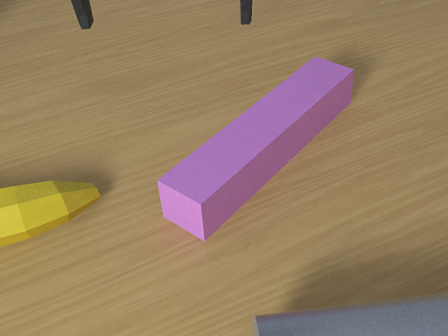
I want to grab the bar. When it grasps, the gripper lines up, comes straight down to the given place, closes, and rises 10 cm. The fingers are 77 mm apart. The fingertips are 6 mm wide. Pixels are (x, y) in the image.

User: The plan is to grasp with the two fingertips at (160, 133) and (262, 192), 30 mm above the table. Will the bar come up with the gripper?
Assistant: No.
